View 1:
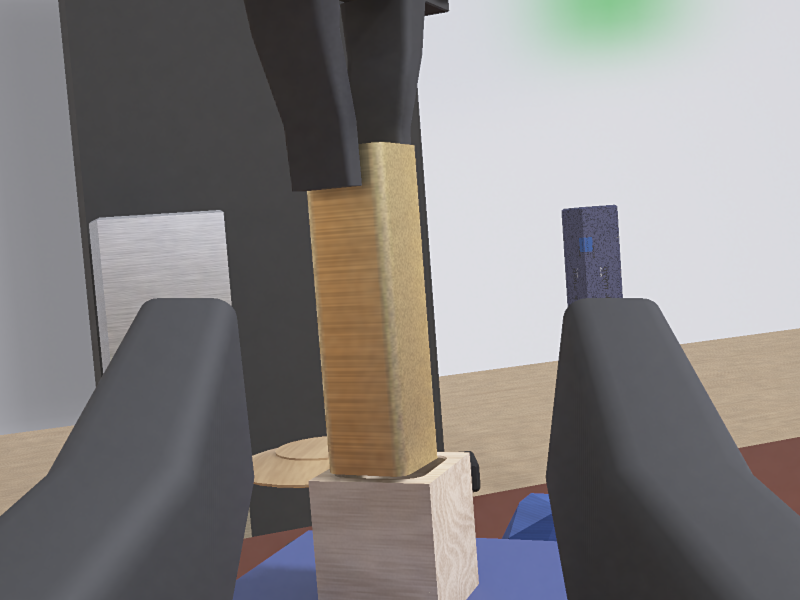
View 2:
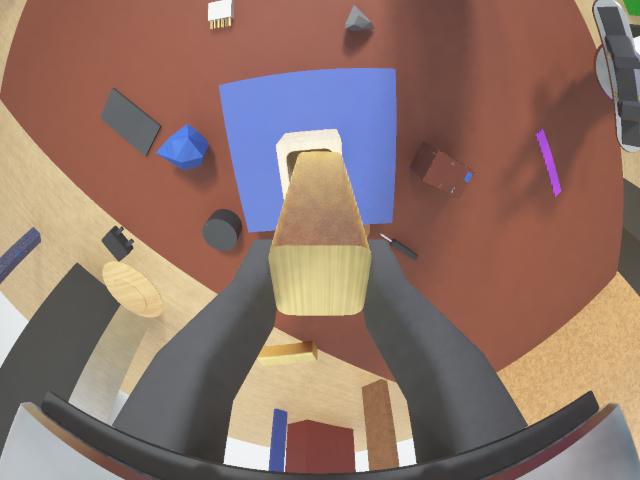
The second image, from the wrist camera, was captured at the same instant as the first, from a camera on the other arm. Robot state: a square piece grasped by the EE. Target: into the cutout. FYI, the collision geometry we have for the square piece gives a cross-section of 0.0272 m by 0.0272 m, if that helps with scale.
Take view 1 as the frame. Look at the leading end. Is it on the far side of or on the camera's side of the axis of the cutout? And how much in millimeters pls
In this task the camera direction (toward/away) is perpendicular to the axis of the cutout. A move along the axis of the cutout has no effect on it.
Camera's side, 5 mm
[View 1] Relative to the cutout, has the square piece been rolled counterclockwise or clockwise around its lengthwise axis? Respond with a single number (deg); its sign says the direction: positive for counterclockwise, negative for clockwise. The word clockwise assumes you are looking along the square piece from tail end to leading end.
-4
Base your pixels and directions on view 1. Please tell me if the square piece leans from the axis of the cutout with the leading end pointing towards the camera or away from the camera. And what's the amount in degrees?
0°
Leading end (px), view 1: (384, 464)
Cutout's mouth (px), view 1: (391, 466)
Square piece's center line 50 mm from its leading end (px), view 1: (371, 304)
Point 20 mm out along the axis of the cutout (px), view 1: (386, 403)
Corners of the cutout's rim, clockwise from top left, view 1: (330, 477), (367, 454), (449, 455), (419, 478)
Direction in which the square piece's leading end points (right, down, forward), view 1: [0.08, 0.99, 0.07]
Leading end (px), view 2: (319, 172)
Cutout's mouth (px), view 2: (311, 172)
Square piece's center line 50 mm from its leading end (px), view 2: (319, 208)
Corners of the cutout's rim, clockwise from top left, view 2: (285, 152), (333, 148), (335, 192), (291, 195)
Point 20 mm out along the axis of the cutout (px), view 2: (310, 183)
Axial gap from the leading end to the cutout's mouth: 2 mm
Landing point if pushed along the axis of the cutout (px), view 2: (319, 172)
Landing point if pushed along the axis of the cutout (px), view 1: (384, 470)
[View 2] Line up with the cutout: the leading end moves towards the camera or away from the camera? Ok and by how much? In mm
Away, 1 mm
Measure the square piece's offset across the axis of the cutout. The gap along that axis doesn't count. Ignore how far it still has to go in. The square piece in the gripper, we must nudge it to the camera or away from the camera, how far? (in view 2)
Away from the camera, 1 mm.
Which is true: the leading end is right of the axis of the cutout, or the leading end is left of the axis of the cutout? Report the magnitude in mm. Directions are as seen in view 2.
Right, 5 mm
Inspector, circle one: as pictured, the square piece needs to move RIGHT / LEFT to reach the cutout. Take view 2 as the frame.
Left
